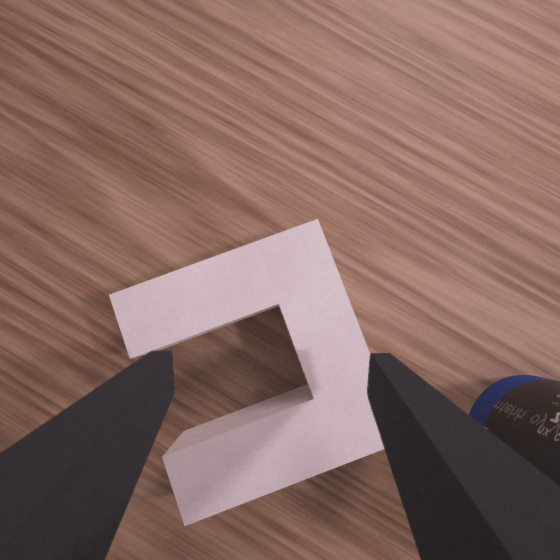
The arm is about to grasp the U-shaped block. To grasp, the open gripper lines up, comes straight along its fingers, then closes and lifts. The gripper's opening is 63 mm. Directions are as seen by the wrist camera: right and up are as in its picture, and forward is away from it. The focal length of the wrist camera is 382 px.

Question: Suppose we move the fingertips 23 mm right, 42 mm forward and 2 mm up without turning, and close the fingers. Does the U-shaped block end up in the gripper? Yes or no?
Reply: Yes
